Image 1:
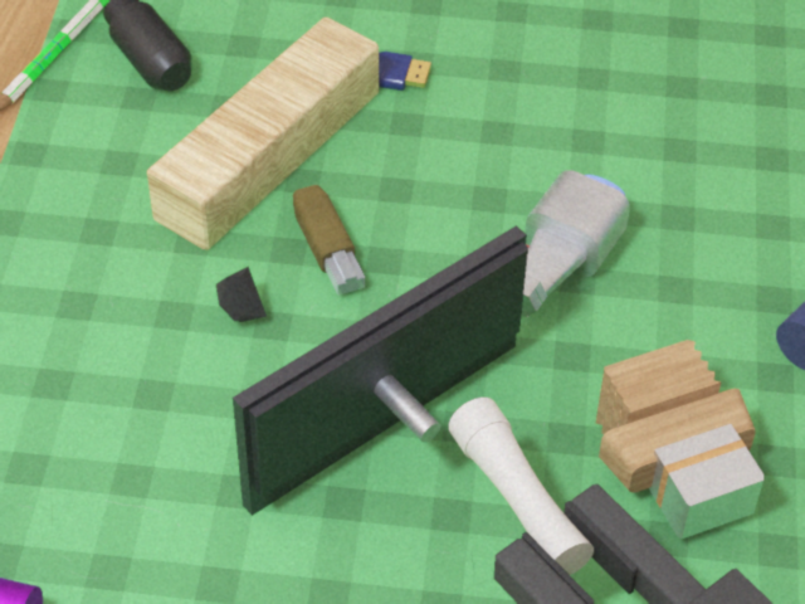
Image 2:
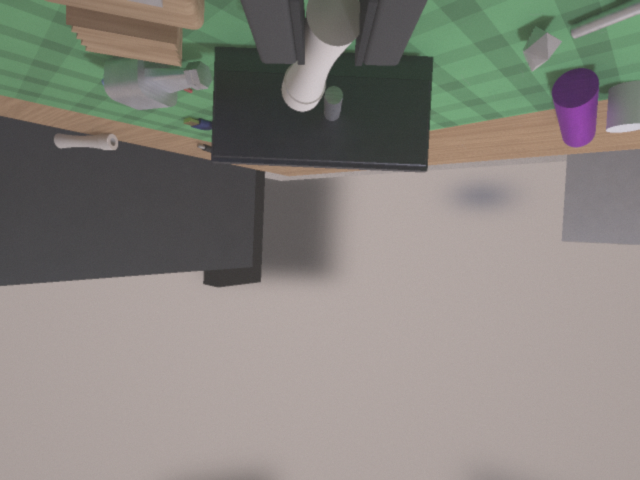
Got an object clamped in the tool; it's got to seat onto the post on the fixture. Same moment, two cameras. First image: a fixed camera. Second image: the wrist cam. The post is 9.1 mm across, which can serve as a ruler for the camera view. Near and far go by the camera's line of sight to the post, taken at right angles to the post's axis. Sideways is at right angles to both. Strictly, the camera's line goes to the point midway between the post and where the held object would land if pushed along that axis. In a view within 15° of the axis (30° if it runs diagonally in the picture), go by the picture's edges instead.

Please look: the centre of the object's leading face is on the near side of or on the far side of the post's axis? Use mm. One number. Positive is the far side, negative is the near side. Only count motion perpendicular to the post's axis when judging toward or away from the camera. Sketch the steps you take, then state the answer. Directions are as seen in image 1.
Image 1: leading end at [471, 416], post at [431, 432]
Image 2: leading end at [301, 91], post at [333, 95]
Let g be the gap along the axis, d the offset away from image 1's camera, and s the offset to the right in image 1
s ≈ 14.6 mm
In image 1 it looks 6.1 mm out along the axis: 0.9 g + 0.43 d - 0.01 s = 6.1
In image 2 it looks 0.2 mm out along the axis: 0.35 g + 0.82 d - 0.46 s = 0.2
Solving: g = 3.7 mm, d = 6.9 mm
Answer: +6.9
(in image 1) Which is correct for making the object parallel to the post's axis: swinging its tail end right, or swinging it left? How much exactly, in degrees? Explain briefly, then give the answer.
Leading end at [471, 416]
50 mm back along its center line: [541, 517]
If it were straight, that would be at [564, 508]
The difference has a component of 23.0 px left
At about 2.89 px/mm, that's 23.0 / 2.89 = 8.0 mm
Its tail end leans asin(8.0 / 50) = 9° that way, so its leading end points right
Answer: Right, 9 deg
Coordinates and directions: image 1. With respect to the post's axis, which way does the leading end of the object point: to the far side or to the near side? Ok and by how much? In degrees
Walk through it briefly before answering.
If it were straight, the object would be seen about 65° from end-on
It's seen about 58° from end-on
Its tail end leans 65 - 58 = 7° to the near side, so its leading end points to the far side
Answer: Far side, 7 deg
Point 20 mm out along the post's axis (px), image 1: [466, 469]
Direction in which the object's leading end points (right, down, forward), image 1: [-0.46, -0.66, 0.60]
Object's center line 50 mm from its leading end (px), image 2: [321, 45]
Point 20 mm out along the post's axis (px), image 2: [335, 78]
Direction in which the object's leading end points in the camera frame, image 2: [-0.20, -0.08, 0.98]
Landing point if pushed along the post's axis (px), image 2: [301, 94]
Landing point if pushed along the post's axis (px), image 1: [465, 410]
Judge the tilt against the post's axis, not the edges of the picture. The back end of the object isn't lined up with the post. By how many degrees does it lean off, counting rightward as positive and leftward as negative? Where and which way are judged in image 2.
+11°
